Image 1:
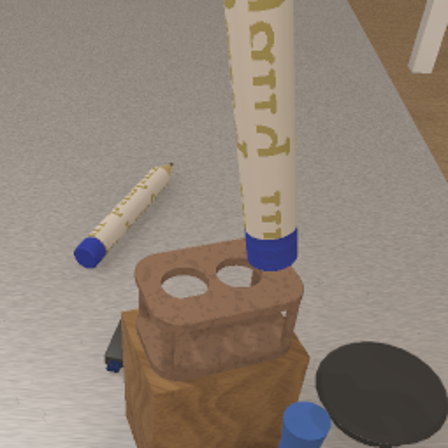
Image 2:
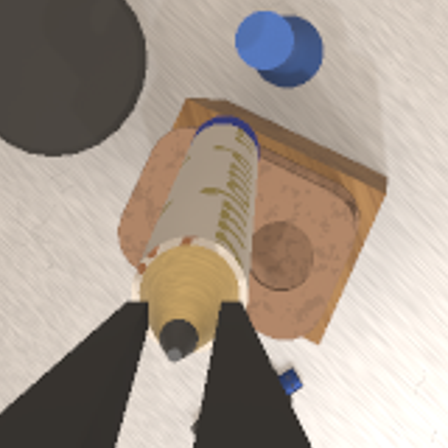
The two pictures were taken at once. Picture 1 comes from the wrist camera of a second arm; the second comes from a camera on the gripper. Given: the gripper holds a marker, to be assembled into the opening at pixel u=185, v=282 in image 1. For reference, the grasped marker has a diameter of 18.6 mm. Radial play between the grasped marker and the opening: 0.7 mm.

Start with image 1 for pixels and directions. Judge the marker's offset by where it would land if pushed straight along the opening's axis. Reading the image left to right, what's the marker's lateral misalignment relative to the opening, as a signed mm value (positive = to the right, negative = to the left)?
+32.6 mm
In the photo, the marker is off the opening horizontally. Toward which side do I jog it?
The left side
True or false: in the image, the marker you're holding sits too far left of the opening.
False
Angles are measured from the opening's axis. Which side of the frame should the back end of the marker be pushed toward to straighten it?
Right
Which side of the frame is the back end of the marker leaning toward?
Left
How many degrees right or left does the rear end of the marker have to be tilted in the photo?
10.7° right.
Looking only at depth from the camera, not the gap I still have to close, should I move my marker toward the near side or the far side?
Toward the far side.
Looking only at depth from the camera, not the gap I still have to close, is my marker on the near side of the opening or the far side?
It's on the near side.
